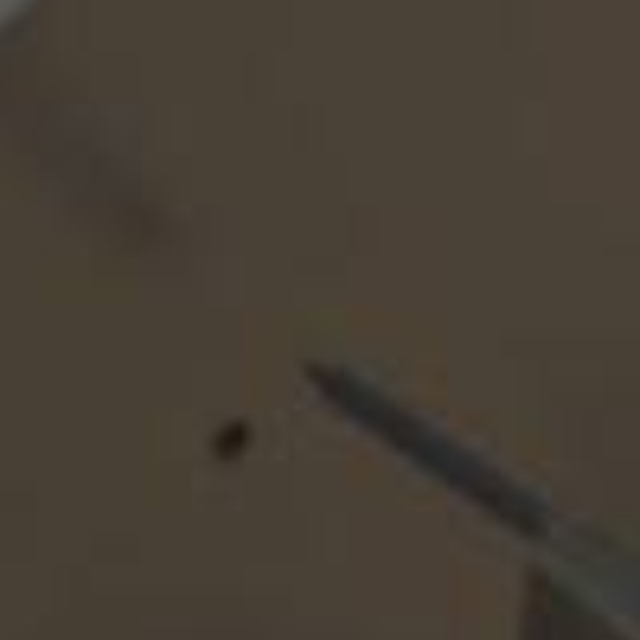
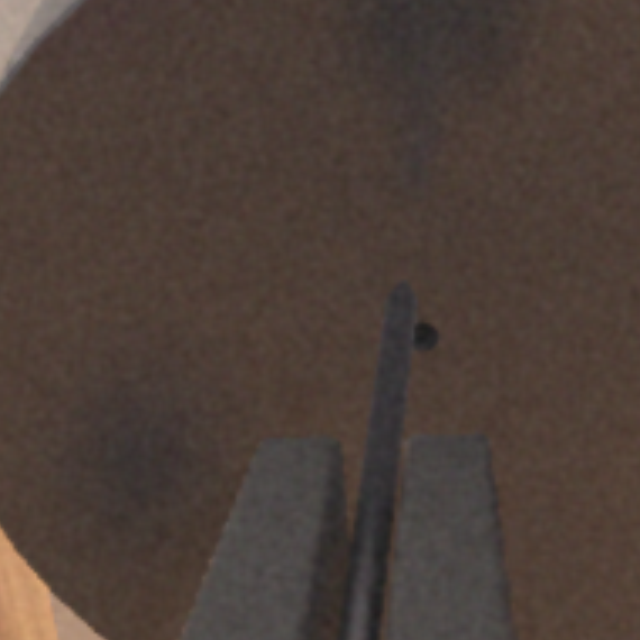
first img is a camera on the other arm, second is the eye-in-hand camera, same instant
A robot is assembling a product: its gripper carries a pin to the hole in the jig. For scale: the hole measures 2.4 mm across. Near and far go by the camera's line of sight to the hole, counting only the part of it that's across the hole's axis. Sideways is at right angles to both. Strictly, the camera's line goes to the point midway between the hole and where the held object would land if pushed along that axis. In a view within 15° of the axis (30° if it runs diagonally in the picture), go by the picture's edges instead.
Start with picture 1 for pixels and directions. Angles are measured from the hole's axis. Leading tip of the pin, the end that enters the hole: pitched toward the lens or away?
Away
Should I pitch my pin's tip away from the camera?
No.
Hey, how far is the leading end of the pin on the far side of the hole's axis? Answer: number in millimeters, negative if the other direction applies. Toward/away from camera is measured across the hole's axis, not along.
-5.8
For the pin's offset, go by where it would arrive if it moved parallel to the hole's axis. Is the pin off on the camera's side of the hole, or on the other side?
the camera's side
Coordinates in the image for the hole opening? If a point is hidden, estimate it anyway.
[231, 441]
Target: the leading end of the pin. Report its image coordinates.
[301, 361]
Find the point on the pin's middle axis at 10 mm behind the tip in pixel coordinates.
[425, 445]
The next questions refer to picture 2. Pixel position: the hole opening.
[421, 337]
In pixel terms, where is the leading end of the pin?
[404, 280]
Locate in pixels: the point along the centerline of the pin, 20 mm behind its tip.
[383, 443]
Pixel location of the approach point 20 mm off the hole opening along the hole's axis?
[404, 521]
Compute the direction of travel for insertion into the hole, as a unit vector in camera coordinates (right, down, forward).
[-0.01, -0.56, 0.83]
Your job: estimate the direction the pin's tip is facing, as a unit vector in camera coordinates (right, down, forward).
[-0.02, -0.48, 0.88]
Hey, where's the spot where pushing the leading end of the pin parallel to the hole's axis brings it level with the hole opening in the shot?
[408, 239]
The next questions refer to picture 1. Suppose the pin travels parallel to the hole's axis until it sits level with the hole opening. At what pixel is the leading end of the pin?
[240, 310]
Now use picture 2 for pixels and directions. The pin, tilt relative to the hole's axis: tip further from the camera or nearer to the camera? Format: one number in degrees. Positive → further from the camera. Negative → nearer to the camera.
5
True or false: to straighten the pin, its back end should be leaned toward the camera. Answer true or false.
false
